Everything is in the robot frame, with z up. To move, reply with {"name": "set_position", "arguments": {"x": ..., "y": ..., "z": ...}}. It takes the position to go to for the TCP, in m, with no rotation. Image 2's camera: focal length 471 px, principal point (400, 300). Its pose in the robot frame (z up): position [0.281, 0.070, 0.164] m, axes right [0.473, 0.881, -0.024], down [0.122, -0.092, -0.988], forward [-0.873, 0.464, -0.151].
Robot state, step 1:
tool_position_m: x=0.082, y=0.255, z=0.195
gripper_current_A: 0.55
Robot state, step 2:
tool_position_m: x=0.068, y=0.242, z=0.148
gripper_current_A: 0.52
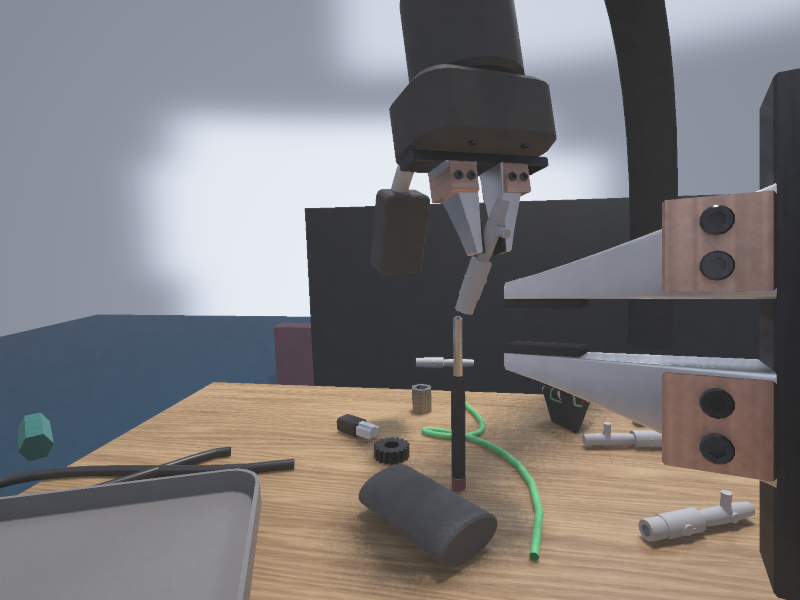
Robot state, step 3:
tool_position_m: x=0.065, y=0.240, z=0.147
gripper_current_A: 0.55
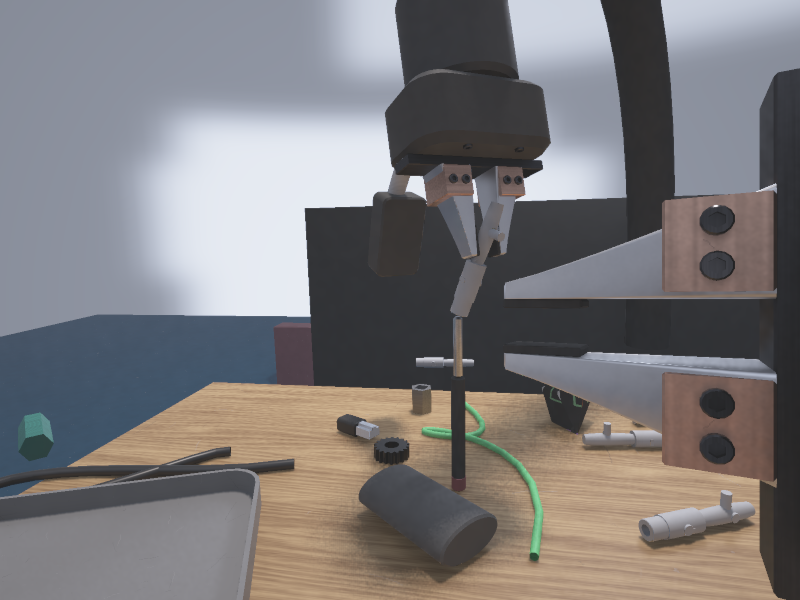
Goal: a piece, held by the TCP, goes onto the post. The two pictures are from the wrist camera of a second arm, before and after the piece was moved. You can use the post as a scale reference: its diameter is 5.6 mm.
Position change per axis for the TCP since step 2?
x=-0.003, y=-0.002, z=-0.001
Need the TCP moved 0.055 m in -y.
{"name": "set_position", "arguments": {"x": 0.065, "y": 0.185, "z": 0.147}}
